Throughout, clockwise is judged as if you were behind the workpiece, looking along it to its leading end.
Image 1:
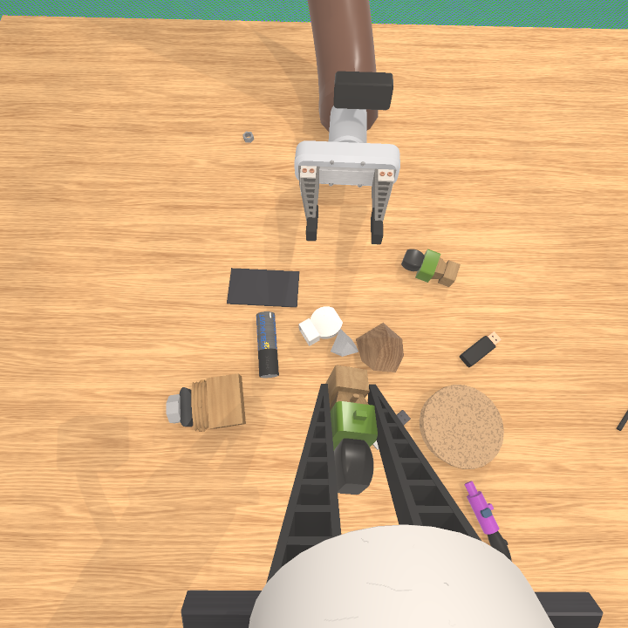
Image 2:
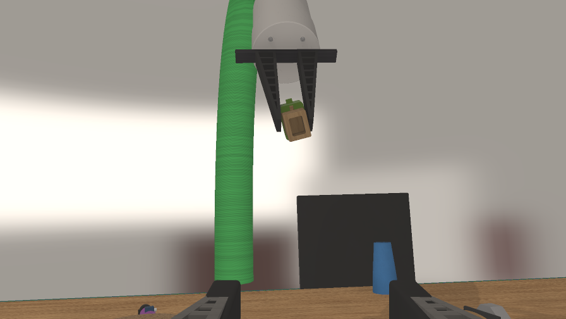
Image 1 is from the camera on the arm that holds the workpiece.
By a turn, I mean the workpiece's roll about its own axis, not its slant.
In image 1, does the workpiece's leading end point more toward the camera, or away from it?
away

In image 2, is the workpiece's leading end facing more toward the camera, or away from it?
toward

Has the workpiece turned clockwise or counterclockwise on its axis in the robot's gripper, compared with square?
clockwise
